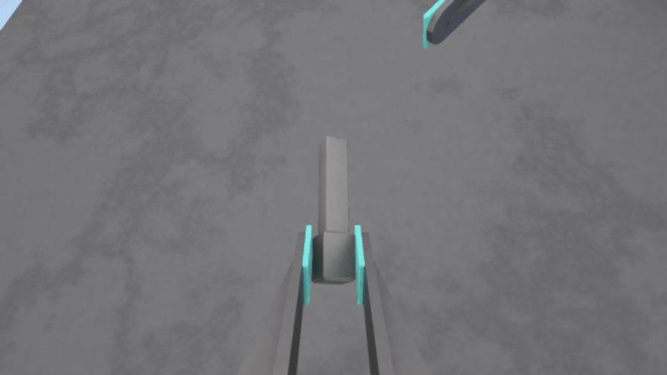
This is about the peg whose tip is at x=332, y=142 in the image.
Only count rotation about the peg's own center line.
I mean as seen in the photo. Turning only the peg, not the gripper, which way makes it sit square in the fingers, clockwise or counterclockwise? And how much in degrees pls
counterclockwise, 23.2 degrees
